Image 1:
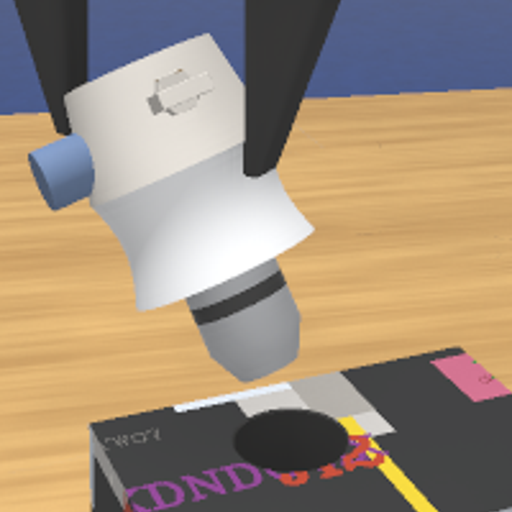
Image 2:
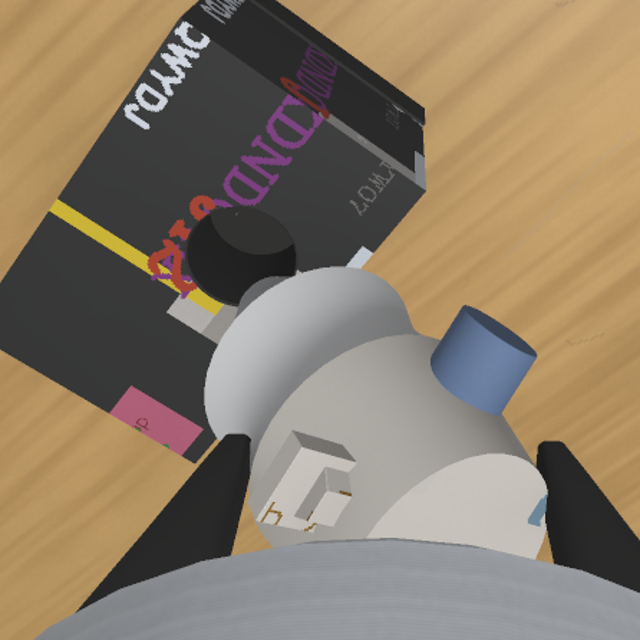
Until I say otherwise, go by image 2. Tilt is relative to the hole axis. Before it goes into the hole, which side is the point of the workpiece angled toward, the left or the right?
It's angled toward the left.
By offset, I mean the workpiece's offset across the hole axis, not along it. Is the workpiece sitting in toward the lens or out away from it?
out
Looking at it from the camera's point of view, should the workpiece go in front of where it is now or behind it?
front
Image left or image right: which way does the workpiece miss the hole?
Image right
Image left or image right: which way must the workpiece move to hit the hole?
Image left
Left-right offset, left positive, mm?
-8.1 mm
